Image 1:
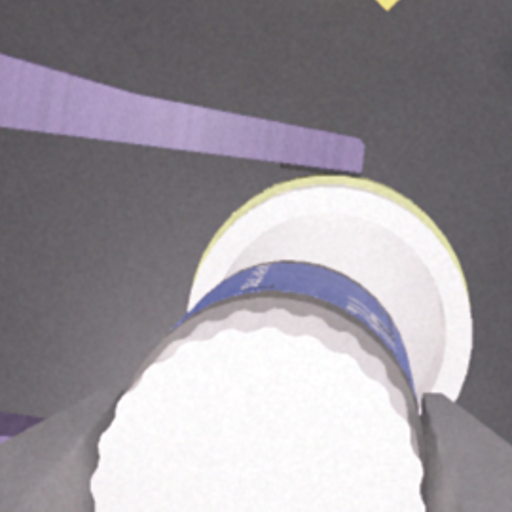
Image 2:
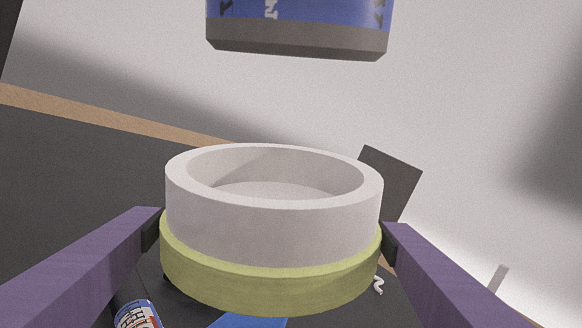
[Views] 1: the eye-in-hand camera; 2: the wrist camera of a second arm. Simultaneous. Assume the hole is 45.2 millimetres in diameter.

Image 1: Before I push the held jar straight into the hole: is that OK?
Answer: No. Shift the held jar 6.0 mm to the right. Then slide it straight in.
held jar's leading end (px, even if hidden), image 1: (290, 379)
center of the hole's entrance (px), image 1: (328, 331)
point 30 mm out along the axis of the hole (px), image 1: (326, 372)
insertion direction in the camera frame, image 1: [0.01, 0.06, 1.00]
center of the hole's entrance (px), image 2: (276, 167)
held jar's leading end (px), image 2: (295, 55)
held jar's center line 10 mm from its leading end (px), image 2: (299, 7)
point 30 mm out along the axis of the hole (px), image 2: (284, 45)
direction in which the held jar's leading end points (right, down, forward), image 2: [-0.07, 0.95, 0.30]
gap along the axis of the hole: 27.9 mm
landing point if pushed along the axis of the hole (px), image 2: (286, 174)
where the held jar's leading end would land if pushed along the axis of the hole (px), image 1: (297, 340)
